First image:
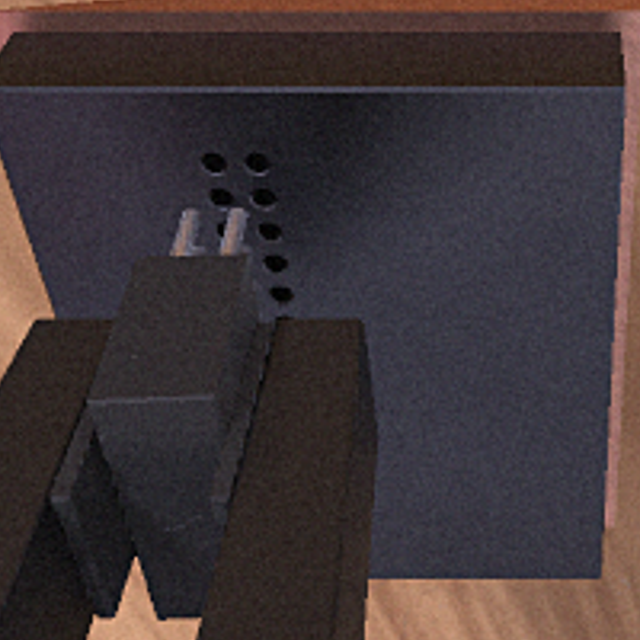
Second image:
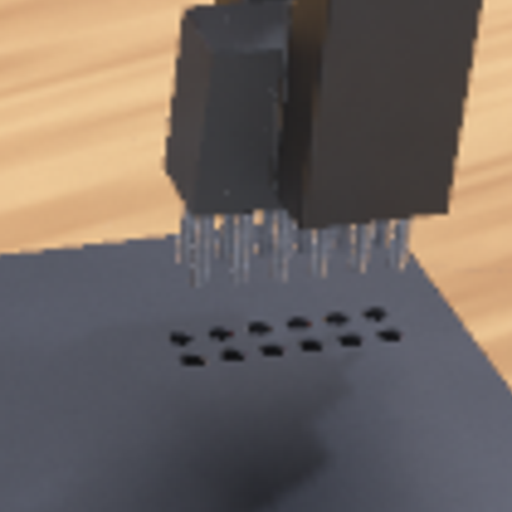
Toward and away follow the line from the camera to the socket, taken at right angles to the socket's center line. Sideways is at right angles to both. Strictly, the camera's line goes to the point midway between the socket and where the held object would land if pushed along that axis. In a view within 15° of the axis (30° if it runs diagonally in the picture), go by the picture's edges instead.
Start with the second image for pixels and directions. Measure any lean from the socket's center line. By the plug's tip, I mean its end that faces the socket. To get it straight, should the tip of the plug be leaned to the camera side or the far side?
Lean it 2.3° to the camera side.

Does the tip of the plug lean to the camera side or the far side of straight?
It leans to the far side, by 2.3°.

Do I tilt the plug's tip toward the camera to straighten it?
Yes.

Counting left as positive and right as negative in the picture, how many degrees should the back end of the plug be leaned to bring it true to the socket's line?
3.0°

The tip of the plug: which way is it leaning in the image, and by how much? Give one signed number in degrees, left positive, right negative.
3.0°

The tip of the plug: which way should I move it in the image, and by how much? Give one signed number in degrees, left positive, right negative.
-3.0°
